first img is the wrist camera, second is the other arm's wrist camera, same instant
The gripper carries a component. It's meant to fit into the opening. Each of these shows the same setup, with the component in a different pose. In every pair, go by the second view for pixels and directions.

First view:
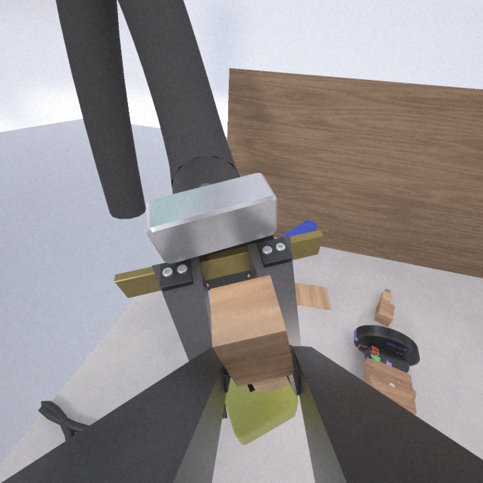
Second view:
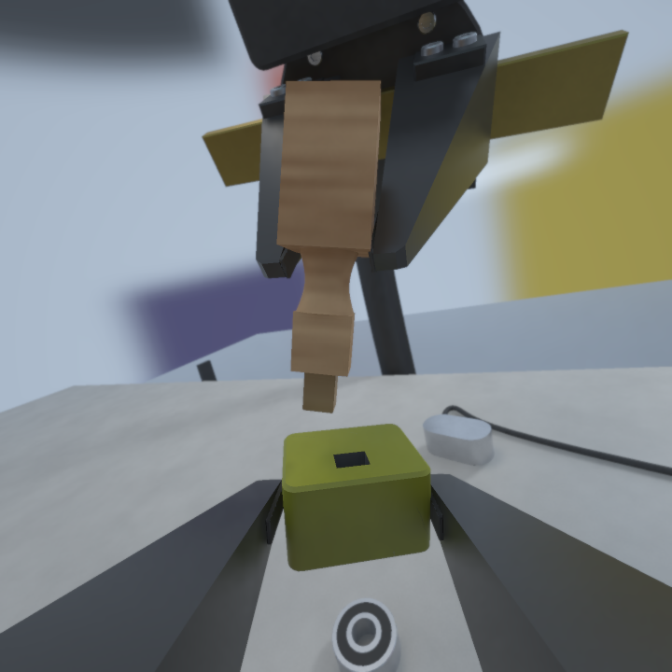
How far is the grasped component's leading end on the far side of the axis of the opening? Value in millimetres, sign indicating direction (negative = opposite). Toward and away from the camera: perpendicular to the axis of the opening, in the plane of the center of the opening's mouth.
+5
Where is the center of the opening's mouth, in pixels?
(351, 459)

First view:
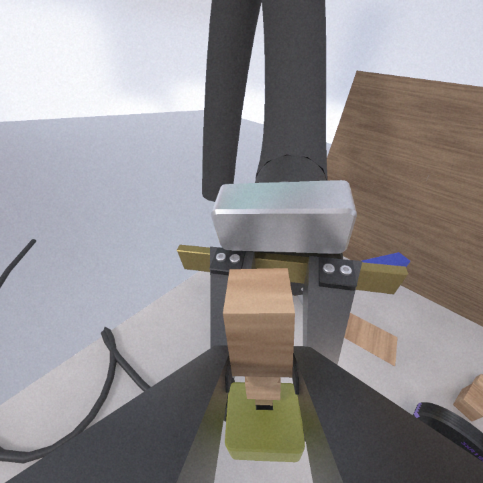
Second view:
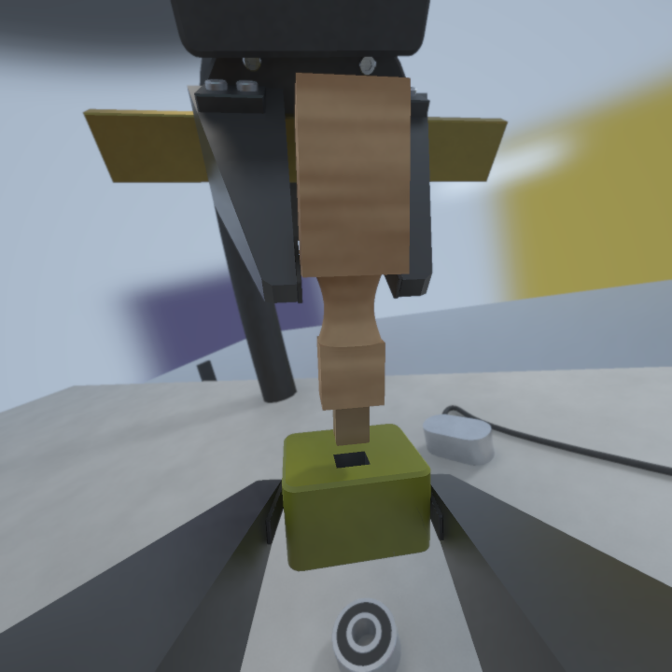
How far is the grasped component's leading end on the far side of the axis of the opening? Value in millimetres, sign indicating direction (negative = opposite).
0
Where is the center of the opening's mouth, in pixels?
(351, 459)

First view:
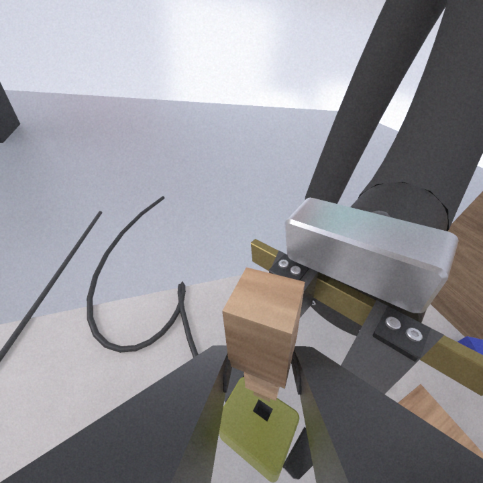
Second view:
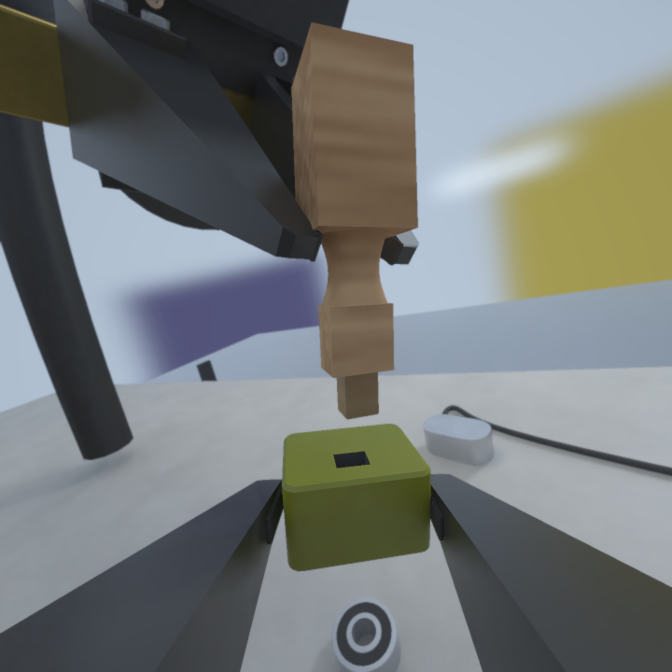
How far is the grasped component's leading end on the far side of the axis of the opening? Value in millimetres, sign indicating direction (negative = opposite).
-2
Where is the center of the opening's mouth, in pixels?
(351, 459)
